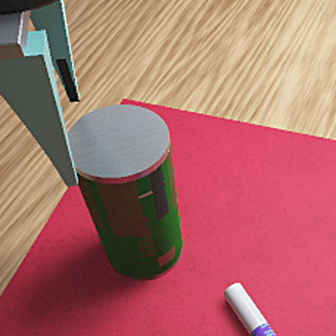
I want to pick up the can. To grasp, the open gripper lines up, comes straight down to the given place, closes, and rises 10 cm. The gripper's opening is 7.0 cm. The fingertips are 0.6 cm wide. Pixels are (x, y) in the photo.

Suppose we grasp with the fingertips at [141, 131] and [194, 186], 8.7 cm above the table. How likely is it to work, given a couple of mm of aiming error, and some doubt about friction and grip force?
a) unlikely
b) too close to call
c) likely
a
